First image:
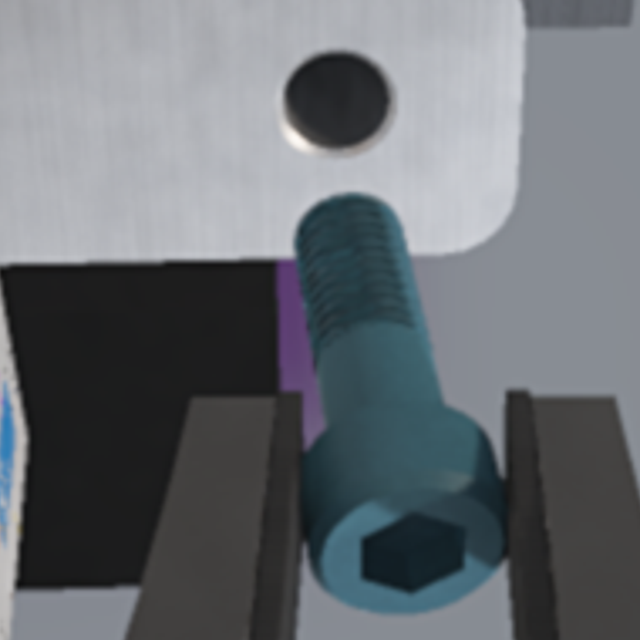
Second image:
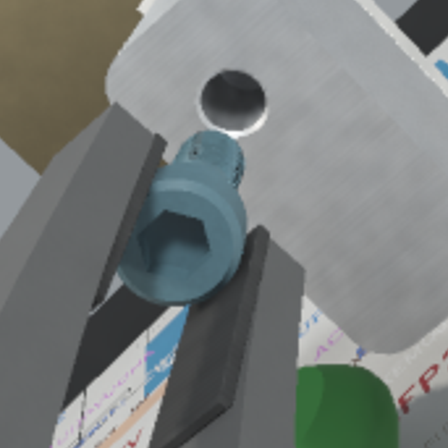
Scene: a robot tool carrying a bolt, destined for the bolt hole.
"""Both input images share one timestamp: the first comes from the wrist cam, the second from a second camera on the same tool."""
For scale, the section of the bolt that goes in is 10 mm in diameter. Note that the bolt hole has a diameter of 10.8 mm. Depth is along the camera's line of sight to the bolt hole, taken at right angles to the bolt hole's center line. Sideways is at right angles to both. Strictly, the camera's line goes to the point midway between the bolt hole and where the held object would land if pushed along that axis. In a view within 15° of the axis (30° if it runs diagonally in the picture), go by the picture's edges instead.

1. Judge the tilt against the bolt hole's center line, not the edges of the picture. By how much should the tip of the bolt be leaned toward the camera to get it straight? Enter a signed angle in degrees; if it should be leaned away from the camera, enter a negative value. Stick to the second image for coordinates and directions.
8°
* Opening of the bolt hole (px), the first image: [336, 104]
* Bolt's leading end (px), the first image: [347, 234]
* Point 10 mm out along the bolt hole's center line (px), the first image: [340, 153]
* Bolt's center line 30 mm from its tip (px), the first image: [396, 471]
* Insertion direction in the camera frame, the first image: [-0.07, -0.56, 0.83]
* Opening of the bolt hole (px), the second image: [232, 102]
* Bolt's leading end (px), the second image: [211, 161]
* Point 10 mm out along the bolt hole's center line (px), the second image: [224, 124]
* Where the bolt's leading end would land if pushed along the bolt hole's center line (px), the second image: [232, 102]
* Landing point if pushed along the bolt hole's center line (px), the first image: [337, 104]
